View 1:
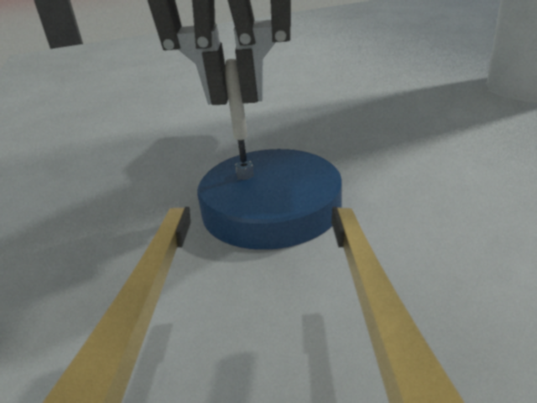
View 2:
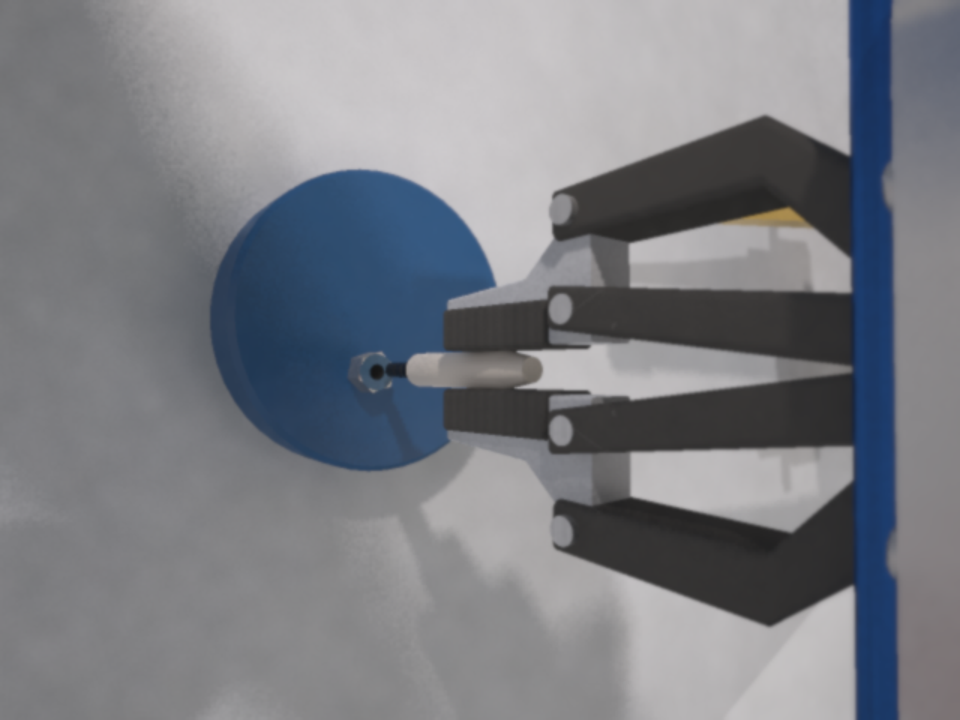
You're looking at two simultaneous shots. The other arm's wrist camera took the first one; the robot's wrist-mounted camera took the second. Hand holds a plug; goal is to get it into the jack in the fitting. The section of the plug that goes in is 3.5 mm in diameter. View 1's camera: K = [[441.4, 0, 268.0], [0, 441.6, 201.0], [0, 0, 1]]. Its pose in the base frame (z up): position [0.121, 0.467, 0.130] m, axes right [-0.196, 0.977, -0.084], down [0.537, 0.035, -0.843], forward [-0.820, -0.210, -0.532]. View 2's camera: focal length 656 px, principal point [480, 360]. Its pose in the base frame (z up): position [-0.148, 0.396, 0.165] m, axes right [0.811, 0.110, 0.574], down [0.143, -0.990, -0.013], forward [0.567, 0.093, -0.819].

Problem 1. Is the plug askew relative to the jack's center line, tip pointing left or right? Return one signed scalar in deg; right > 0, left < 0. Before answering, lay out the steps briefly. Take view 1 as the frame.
Tip at [243, 161]
50 mm back along its center line: [231, 65]
If it were straight, that would be at [231, 65]
The difference has a component of 0.0 px right
At about 2.16 px/mm, that's 0.0 / 2.16 = 0.0 mm
Its back end leans asin(0.0 / 50) = 0° that way
=> 0
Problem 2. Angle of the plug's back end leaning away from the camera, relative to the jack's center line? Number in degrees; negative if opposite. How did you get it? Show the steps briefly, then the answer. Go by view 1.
If it were straight, the plug would be seen about 63° from end-on
It's seen about 63° from end-on
Its back end leans 63 - 63 = 0°
=> 0
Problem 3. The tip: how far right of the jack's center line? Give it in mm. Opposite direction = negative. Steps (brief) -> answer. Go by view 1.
Tip at [243, 161], jack at [243, 164]
Gap along the axis ≈ 3.0 mm
Pushed straight in, it lands at [244, 166]
Its miss has a component of 0.3 px right
Scale that way ≈ 1.89 px/mm
Offset = 0.3 / 1.89 = 0.2 mm
=> 0.2
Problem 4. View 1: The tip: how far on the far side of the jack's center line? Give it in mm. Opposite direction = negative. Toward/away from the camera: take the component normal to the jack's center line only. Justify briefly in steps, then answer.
View 1: tip at [243, 161], jack at [243, 164]
View 2: tip at [390, 370], jack at [376, 372]
Let g be the gap along the axis, d the offset away from view 1's camera, and s the offset to the right in view 1
s ≈ 0.2 mm
In view 1 it looks 1.7 mm out along the axis: 0.89 g + 0.45 d = 1.7
In view 2 it looks 3.2 mm out along the axis: 0.44 g - 0.88 d - 0.16 s = 3.2
Solving: g = 3.0 mm, d = -2.2 mm
=> -2.2
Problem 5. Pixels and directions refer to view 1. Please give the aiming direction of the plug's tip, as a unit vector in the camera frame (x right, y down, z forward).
[0.08, 0.84, 0.53]
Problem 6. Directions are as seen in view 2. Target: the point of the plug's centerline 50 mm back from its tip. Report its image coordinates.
[523, 369]
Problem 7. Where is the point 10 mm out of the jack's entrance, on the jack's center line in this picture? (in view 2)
[396, 372]
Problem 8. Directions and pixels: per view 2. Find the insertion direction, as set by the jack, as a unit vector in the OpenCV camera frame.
[-0.57, 0.01, 0.82]
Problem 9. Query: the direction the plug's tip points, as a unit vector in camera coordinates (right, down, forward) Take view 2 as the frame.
[-0.57, 0.01, 0.82]
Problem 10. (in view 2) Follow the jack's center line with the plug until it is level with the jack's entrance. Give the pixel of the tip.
[385, 370]
